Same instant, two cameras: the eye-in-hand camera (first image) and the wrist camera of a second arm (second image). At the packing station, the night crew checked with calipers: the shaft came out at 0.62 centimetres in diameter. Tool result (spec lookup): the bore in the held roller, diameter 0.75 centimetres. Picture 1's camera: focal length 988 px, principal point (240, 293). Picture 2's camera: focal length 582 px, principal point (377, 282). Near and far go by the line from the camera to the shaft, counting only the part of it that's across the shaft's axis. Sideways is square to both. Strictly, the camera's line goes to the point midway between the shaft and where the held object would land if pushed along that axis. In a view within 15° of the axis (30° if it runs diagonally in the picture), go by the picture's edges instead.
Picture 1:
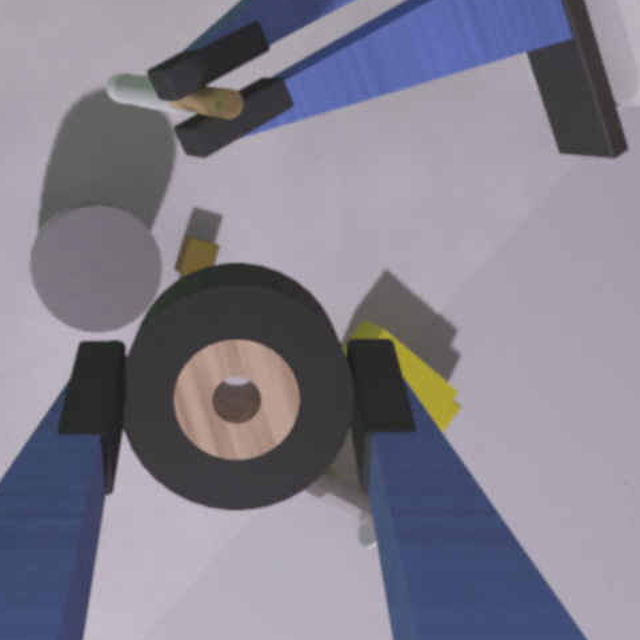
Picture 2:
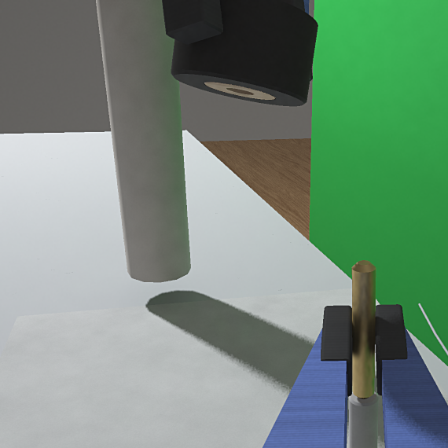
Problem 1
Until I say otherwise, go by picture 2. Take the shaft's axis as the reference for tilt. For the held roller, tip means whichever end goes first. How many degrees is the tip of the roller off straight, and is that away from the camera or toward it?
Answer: 14°, toward the camera
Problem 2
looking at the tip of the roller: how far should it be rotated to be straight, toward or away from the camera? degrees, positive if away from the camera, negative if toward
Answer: +14°
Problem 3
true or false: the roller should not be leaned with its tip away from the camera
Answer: false
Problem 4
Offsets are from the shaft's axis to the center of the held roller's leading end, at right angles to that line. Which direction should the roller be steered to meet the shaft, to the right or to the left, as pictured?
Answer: It should be steered to the right.
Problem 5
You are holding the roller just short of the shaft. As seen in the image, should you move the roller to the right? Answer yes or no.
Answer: Yes
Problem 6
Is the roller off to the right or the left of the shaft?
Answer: It's off to the left.
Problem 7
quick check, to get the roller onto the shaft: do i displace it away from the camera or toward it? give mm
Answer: toward the camera, 31.9 mm
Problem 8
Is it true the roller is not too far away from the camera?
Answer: No
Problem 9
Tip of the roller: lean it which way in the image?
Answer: Right
